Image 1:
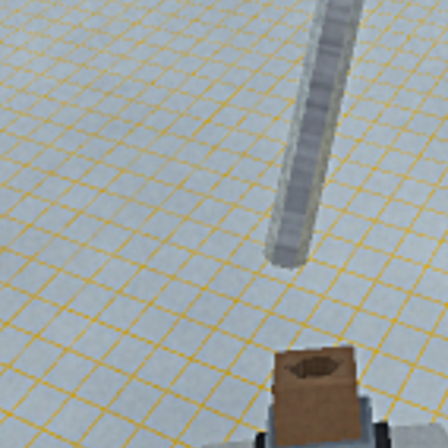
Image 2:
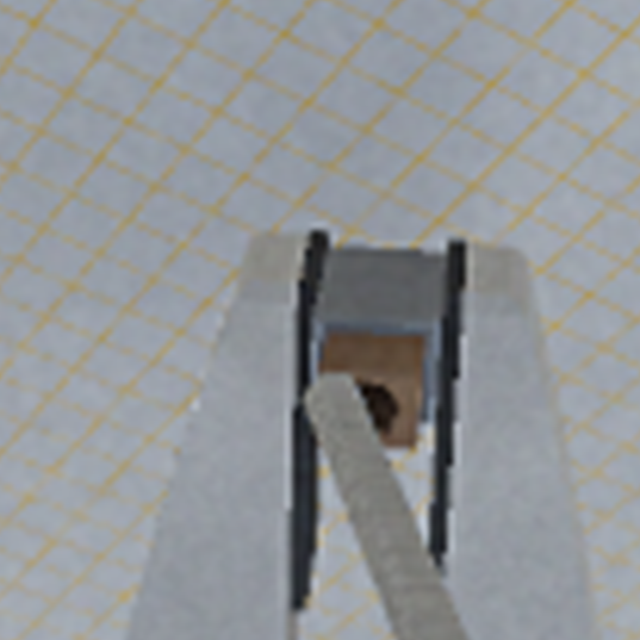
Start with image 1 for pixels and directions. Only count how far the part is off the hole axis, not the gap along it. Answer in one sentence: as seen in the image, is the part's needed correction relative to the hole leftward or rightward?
Its needed correction is rightward.
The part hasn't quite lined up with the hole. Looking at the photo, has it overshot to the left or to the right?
It has overshot to the left.
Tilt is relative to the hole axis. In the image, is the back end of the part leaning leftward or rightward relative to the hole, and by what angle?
Rightward, 16°
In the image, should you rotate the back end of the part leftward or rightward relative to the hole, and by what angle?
Leftward, 16°
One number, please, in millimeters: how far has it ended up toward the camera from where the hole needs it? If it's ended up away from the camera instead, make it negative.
-7 mm
